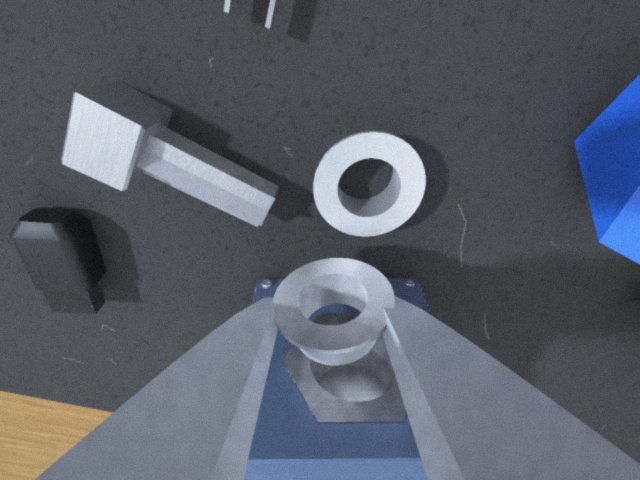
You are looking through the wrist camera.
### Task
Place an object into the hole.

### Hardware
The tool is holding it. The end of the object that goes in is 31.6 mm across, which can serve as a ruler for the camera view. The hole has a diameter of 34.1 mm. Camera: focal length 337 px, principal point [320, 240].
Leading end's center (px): [336, 327]
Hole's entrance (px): [354, 359]
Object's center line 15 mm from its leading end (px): [332, 300]
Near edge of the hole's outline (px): [353, 401]
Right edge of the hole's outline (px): [399, 363]
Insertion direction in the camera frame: [0.00, 0.84, 0.54]
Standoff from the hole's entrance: 11.1 mm
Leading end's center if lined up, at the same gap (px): [355, 339]
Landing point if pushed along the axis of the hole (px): [335, 347]

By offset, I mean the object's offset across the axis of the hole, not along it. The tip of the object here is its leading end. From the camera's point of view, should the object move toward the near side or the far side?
Toward the near side.

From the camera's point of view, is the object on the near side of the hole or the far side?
The far side.

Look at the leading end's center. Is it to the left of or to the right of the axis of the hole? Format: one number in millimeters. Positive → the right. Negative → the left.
-7.4

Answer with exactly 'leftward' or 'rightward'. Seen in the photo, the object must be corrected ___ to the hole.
rightward

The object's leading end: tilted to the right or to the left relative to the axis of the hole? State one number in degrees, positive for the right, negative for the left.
5.4

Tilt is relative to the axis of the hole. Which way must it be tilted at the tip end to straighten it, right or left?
left

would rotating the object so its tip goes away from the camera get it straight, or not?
no

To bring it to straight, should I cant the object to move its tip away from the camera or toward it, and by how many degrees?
Tip toward the camera, 5.2°
